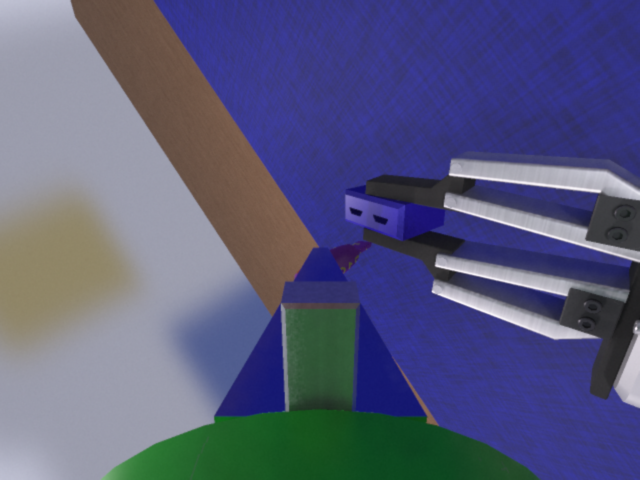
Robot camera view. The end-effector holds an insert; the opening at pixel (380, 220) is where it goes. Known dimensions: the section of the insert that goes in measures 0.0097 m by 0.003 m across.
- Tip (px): (365, 243)
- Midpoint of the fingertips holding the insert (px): (320, 269)
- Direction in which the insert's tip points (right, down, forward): [0.74, -0.39, 0.55]
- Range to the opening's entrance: 18.5 cm
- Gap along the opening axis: 4.4 mm
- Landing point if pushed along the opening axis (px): (371, 241)

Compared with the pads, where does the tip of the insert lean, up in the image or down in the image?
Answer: Up

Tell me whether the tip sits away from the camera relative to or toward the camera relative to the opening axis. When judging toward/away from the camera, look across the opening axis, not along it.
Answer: Away

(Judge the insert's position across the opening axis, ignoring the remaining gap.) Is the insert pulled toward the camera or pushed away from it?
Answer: pushed

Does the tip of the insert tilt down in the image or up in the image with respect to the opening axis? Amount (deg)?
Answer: Up, 9°

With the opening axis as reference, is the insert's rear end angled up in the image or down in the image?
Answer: Down
